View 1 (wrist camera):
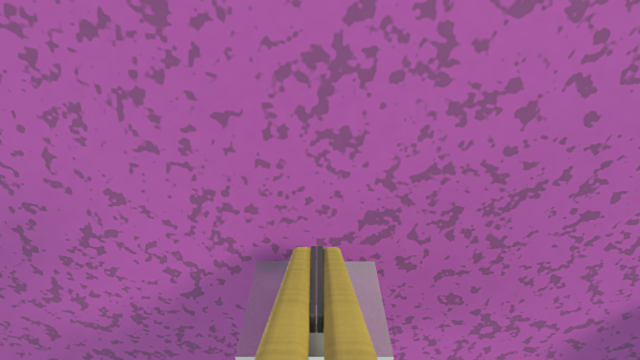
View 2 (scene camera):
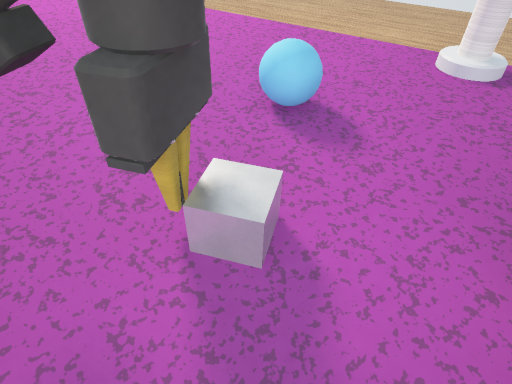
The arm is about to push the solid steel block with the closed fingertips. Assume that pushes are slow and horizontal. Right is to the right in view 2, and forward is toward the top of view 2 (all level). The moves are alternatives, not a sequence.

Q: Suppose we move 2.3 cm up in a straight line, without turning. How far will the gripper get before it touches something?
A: All the way

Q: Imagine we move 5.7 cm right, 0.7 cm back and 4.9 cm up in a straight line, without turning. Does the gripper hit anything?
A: Yes.

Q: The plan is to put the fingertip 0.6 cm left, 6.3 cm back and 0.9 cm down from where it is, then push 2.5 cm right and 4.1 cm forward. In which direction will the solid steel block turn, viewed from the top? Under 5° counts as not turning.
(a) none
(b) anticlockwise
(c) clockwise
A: c

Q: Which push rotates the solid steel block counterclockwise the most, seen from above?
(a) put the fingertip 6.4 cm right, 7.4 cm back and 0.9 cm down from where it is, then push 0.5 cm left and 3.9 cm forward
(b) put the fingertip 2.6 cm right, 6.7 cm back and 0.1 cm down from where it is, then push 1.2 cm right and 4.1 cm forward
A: (a)

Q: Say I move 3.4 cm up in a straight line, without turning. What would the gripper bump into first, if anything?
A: Nothing

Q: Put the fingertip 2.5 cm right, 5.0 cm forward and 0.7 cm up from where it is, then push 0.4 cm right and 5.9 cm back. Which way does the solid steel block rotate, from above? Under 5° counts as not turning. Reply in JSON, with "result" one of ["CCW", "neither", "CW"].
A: {"result": "CCW"}

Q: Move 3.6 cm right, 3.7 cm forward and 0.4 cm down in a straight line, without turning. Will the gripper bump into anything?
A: Yes.

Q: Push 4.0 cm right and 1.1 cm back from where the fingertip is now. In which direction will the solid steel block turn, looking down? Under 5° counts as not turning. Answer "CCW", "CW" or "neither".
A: neither

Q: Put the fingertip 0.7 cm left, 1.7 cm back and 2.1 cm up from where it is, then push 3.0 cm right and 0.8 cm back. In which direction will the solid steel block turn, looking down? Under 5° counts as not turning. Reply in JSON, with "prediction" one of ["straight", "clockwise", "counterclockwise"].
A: {"prediction": "counterclockwise"}

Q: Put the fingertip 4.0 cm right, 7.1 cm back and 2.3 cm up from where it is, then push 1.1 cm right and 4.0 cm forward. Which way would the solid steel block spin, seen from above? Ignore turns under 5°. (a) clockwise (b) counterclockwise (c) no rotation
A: b
